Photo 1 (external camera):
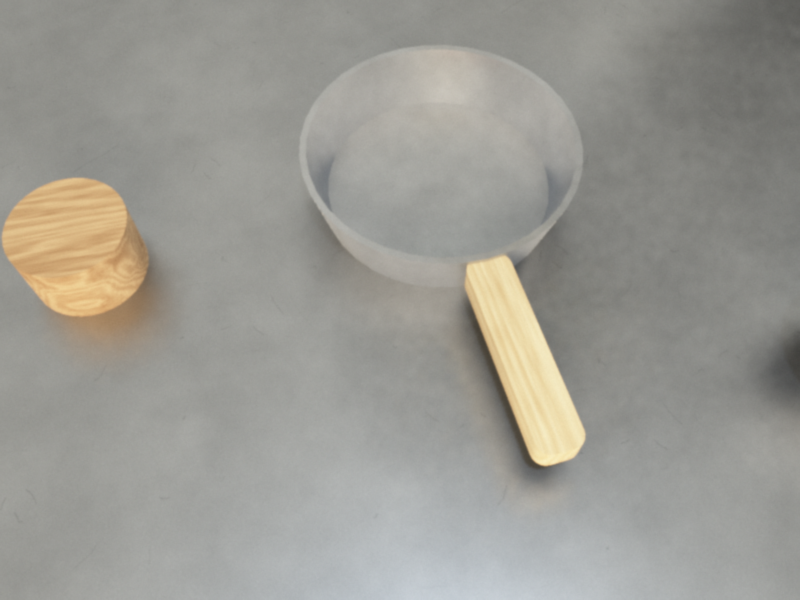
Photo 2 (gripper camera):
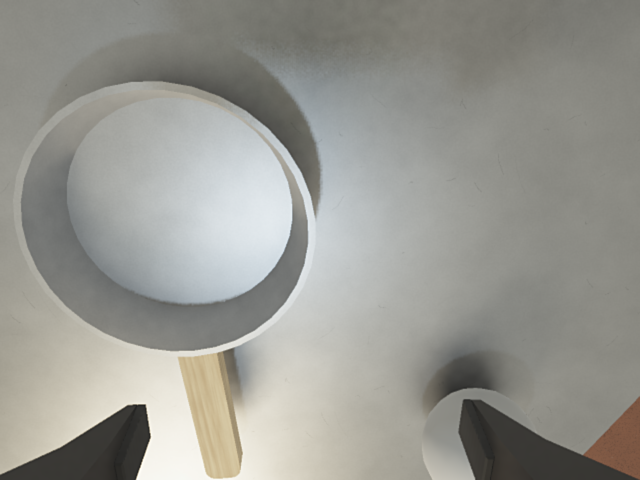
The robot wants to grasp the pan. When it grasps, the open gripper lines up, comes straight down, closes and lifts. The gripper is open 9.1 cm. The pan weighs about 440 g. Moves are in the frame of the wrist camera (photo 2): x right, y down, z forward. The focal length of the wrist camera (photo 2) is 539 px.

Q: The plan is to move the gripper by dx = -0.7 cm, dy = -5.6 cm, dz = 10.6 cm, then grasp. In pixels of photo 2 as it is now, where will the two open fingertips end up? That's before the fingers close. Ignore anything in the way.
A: [203, 232] and [390, 231]

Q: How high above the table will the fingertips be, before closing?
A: 3.9 cm

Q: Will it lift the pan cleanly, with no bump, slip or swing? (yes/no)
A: no

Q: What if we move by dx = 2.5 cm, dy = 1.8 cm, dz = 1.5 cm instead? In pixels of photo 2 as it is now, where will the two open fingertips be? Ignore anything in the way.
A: [242, 461] and [525, 456]

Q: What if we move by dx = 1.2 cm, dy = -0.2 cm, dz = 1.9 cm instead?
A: [205, 394] and [481, 391]

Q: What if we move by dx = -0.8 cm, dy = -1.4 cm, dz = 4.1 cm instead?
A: [163, 343] and [410, 340]

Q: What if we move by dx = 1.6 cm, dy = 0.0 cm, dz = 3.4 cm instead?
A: [223, 387] and [478, 384]

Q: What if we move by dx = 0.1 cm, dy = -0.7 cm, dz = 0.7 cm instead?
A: [158, 389] and [457, 385]

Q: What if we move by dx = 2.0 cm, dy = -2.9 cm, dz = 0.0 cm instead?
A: [216, 318] and [526, 315]

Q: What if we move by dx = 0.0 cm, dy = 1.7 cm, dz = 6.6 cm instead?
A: [199, 407] and [419, 404]
